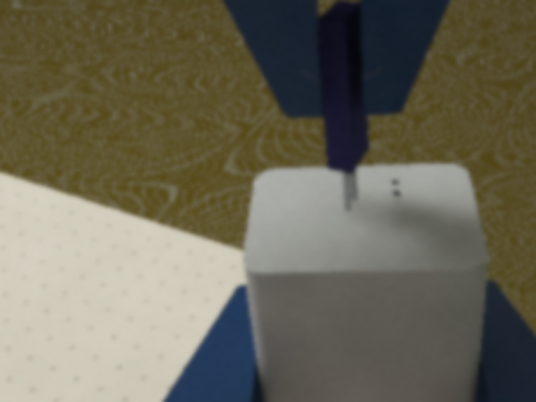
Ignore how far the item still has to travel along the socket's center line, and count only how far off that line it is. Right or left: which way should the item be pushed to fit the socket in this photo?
It should be pushed to the right.

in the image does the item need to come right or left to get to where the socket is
right

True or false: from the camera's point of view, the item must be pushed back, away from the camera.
True

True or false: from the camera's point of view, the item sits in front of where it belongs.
True

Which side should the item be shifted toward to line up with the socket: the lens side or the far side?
the far side
